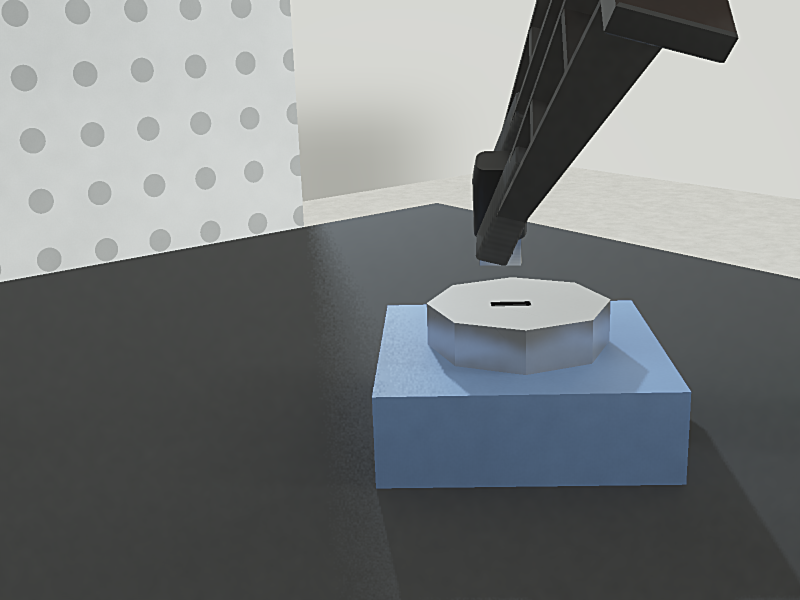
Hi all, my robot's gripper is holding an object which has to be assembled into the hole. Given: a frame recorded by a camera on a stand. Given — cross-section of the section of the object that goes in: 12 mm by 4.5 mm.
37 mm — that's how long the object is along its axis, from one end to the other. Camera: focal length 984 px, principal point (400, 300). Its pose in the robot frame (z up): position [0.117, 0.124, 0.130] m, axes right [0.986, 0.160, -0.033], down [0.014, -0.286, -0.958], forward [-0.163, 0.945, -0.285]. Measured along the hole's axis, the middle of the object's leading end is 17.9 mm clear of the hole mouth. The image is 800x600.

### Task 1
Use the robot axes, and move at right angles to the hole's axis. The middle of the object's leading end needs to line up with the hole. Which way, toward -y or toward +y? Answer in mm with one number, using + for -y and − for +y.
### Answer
-16.2
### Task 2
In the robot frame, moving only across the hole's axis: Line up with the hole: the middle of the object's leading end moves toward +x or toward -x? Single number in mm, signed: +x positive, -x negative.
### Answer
2.1
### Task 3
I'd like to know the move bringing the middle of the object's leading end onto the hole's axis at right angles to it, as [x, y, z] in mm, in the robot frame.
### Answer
[2.1, 16.2, 0.0]
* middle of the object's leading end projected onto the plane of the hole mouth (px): (500, 319)
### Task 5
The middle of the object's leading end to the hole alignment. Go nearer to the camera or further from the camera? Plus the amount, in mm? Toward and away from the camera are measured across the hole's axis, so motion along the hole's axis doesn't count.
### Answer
further, 16.0 mm
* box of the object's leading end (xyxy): [479, 255, 521, 266]
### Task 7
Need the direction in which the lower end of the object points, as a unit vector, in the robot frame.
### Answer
[-0.03, 0.51, -0.86]
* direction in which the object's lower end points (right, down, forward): [0.08, 0.68, 0.73]
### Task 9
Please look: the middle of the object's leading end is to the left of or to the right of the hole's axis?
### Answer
left
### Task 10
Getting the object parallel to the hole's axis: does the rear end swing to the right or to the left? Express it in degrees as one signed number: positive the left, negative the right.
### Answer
0.2
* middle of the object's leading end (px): (500, 260)
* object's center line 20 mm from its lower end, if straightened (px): (500, 192)
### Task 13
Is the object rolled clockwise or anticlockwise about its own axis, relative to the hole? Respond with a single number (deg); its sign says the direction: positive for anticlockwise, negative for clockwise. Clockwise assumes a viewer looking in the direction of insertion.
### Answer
-4.1
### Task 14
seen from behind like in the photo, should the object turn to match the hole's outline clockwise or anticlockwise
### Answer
anticlockwise
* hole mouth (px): (510, 303)
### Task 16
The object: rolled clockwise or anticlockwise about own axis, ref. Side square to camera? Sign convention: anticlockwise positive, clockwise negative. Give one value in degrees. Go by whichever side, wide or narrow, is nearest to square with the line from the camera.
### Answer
-0.8
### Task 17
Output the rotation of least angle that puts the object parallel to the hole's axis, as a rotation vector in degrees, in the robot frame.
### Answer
[-31, -2, 0]
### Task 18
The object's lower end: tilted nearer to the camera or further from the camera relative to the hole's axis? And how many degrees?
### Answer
further, 30.8 deg
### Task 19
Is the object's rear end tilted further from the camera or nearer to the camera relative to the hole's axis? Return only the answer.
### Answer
nearer
